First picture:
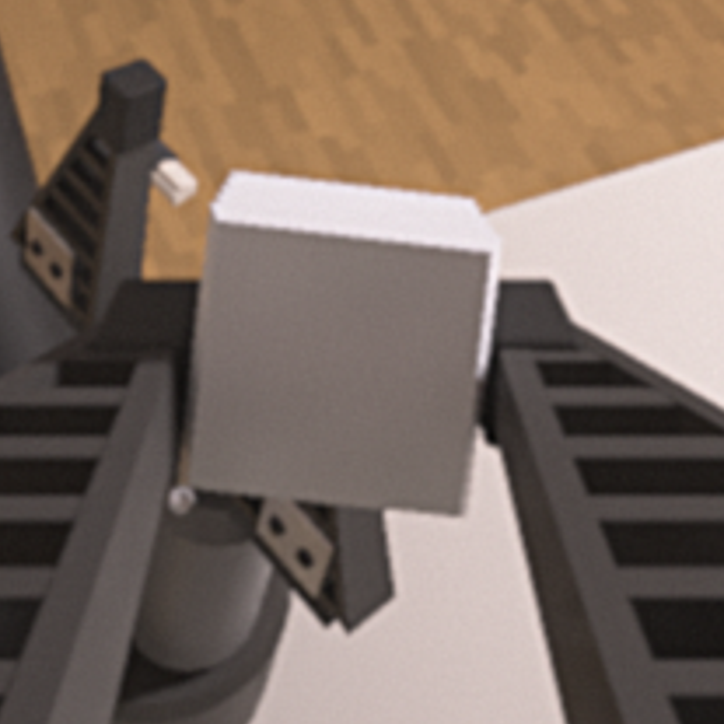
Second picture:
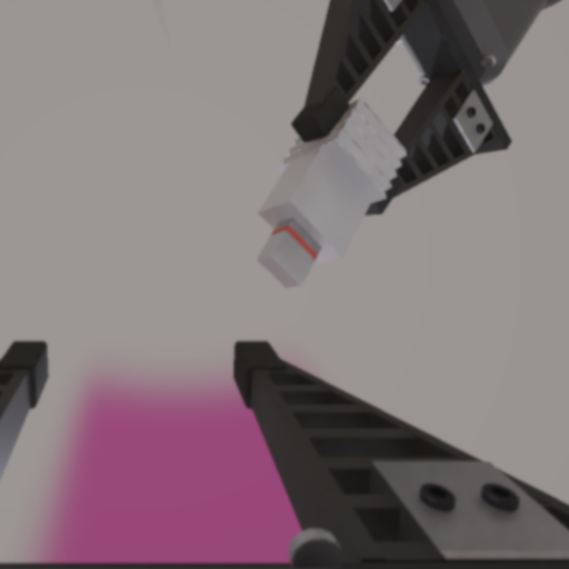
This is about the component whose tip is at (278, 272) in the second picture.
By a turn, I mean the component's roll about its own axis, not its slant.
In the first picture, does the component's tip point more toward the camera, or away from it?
away

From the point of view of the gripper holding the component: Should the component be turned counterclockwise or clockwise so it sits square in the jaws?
counterclockwise
